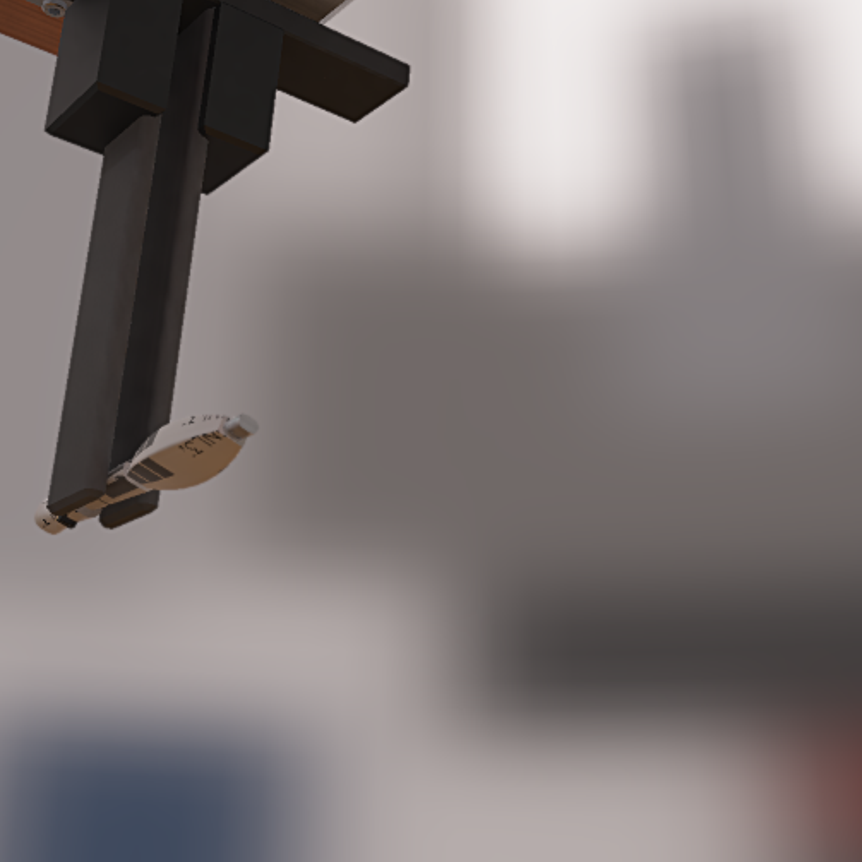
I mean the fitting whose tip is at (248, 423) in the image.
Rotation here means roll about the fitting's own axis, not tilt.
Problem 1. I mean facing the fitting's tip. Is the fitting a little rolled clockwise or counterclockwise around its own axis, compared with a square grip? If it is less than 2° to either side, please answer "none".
clockwise

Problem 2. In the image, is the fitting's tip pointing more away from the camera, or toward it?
toward
